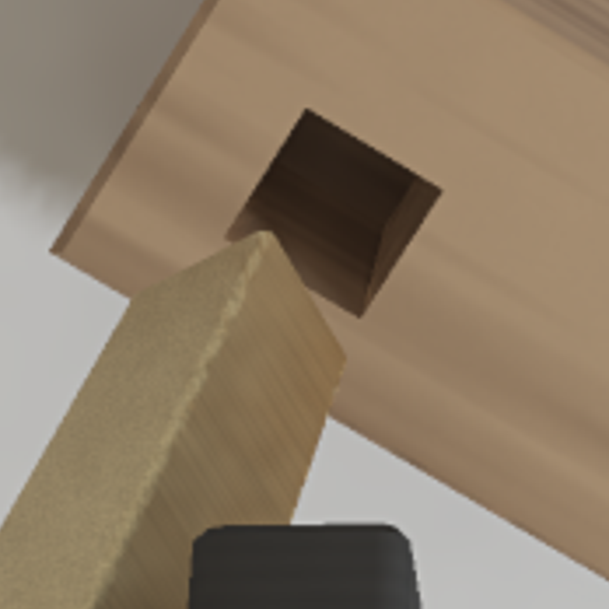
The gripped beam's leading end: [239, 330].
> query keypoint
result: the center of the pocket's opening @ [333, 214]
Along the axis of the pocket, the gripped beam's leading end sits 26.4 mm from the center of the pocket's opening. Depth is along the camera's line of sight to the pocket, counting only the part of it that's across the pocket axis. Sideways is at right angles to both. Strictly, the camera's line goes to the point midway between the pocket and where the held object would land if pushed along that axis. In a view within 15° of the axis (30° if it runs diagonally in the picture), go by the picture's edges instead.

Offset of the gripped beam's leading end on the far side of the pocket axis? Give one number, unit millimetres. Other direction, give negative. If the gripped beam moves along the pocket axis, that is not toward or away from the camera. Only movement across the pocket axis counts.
-0.7
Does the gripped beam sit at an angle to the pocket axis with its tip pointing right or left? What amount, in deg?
right, 1.5°
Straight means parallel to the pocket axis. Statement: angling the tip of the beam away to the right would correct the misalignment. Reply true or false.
false
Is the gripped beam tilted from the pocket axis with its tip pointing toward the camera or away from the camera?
toward
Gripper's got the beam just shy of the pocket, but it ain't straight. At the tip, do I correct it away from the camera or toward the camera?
Away
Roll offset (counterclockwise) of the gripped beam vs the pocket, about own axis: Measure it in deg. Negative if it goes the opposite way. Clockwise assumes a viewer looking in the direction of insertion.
-29.3
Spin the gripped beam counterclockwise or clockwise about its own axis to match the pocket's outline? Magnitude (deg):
counterclockwise, 29.3°
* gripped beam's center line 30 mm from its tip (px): [120, 591]
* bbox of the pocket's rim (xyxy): [223, 107, 444, 319]
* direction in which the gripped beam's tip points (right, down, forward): [0.05, -0.22, 0.97]
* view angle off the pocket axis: 20.0°
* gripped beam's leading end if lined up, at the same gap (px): [285, 358]
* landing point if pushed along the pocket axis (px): [294, 190]
